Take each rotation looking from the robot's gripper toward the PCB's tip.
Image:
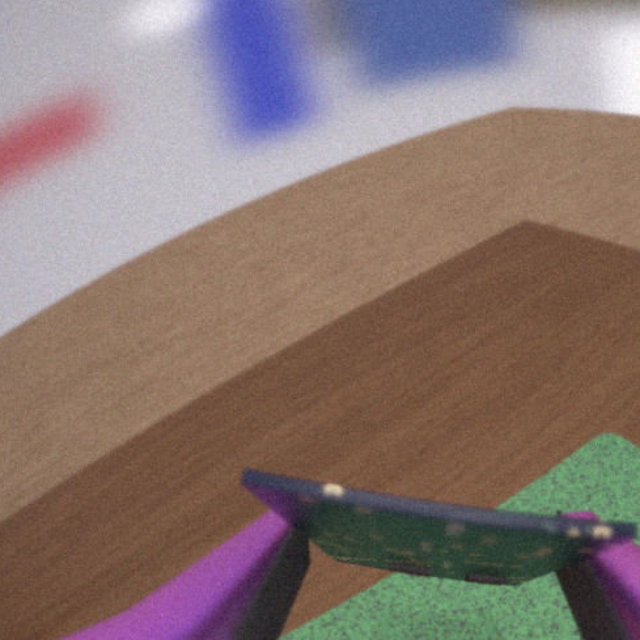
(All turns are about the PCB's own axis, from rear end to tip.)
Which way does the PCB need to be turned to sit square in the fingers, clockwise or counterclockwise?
Counterclockwise
